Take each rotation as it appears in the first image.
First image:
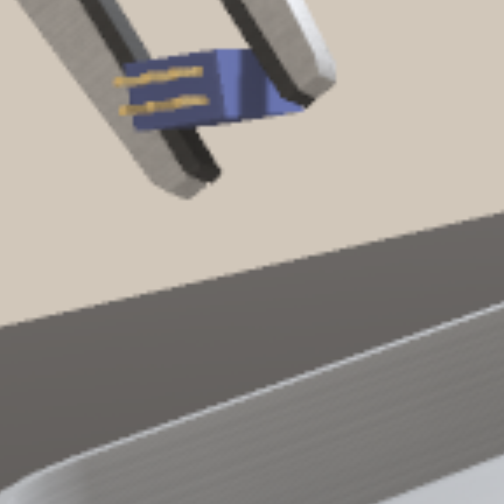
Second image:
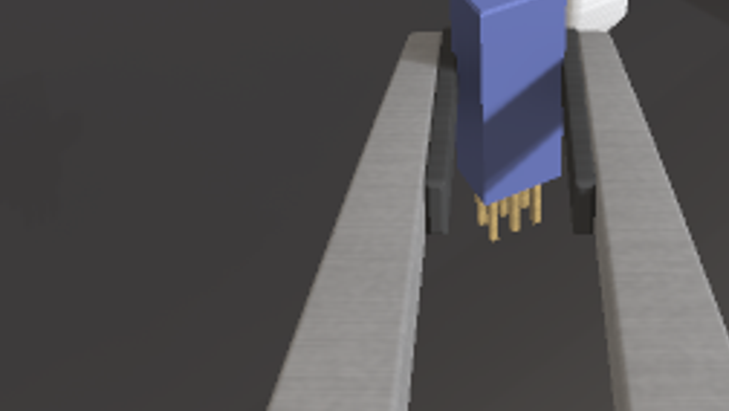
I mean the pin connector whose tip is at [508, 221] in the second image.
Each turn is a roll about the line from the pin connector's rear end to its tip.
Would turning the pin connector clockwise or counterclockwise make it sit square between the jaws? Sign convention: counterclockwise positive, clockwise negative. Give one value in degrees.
28.4

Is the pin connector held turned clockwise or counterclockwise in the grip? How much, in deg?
Clockwise, 28.4°
